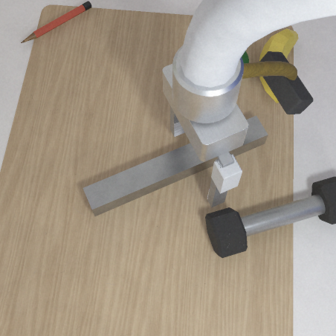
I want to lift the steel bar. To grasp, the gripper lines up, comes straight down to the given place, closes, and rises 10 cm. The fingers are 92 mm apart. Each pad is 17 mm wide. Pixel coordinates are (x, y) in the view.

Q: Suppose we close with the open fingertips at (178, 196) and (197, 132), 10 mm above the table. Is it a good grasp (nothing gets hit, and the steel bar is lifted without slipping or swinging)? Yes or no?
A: No
